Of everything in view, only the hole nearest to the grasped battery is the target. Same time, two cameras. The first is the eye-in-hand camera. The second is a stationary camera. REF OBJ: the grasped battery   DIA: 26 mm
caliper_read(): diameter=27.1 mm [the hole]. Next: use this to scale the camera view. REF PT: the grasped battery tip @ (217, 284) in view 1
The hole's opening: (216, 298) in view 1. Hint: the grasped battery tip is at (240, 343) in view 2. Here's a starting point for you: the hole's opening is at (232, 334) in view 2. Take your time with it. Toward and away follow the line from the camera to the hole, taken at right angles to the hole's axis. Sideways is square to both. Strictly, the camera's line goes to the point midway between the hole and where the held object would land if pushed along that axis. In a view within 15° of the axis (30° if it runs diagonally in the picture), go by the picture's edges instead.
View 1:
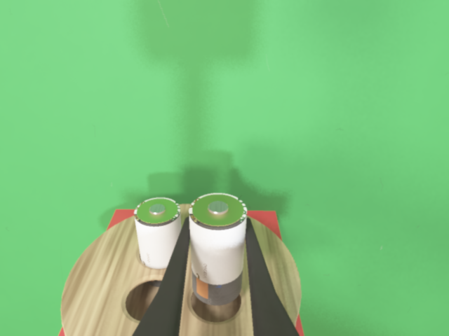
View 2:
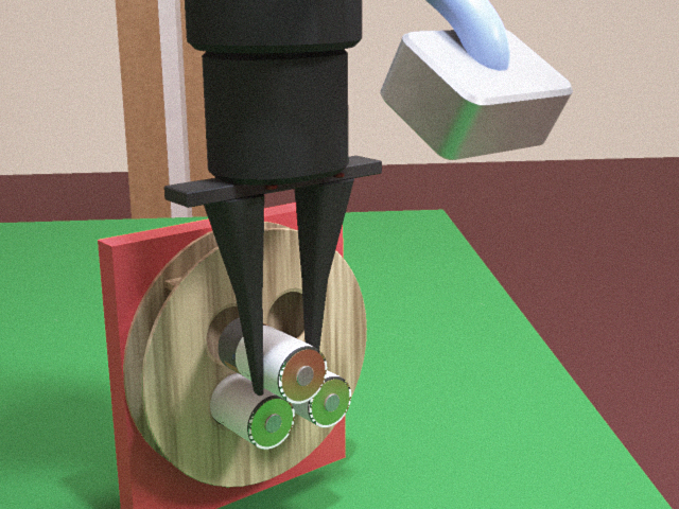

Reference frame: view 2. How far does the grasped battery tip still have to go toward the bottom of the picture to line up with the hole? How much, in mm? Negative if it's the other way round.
-1.8

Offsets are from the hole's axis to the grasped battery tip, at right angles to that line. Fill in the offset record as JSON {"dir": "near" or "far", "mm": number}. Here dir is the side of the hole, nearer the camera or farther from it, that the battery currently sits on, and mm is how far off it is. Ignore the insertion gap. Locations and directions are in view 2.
{"dir": "far", "mm": 0.9}

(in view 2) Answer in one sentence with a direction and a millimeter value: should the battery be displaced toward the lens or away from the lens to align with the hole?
It should be displaced 0.9 mm toward the lens.
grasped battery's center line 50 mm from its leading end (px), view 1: (218, 208)
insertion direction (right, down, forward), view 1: [-0.02, 0.86, 0.50]
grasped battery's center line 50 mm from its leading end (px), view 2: (303, 375)
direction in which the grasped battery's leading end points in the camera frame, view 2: [-0.62, -0.21, 0.75]
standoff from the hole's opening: 8.1 mm
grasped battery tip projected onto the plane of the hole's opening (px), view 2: (231, 338)
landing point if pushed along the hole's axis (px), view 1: (216, 295)

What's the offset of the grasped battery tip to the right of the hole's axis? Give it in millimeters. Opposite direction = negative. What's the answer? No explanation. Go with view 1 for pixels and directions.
0.4
